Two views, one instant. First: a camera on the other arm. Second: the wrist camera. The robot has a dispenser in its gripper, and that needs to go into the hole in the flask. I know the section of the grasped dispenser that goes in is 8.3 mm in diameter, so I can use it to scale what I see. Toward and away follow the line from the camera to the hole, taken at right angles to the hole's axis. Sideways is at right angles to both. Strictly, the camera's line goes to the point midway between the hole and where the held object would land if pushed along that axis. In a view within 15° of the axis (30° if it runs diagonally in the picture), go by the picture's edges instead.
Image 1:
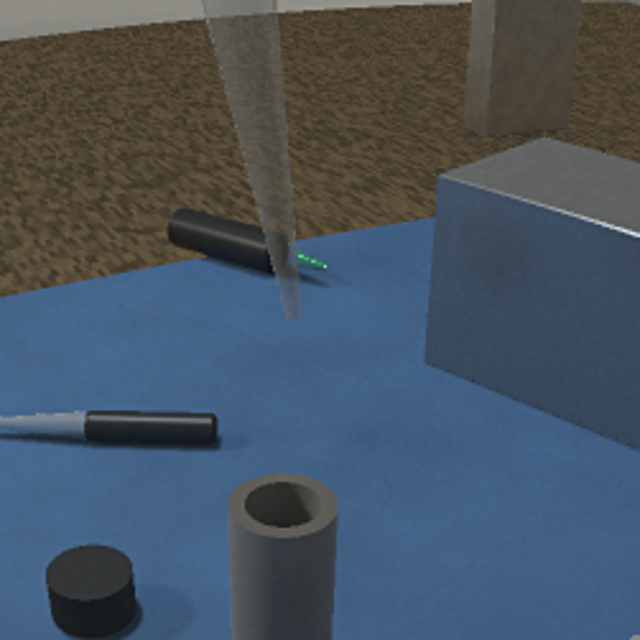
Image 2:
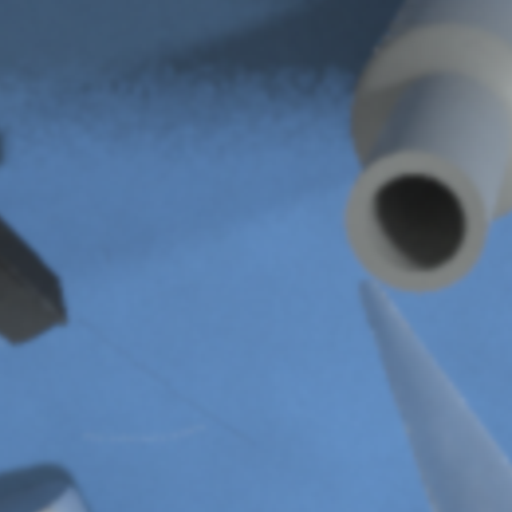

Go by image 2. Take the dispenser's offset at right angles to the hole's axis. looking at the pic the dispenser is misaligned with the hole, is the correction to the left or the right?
to the right
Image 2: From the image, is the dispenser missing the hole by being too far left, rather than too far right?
Yes
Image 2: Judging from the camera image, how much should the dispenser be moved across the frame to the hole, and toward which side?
2 mm toward the right
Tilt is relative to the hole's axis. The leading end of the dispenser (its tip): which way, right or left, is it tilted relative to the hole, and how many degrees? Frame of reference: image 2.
Left, 26.6°
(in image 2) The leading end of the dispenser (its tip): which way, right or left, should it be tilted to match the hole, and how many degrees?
Right, 26.6°
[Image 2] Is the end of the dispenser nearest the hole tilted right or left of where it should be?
left
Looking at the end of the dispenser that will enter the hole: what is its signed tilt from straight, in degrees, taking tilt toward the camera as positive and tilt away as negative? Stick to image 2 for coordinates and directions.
8.0°
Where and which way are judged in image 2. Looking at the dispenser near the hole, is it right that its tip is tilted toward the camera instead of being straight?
Yes
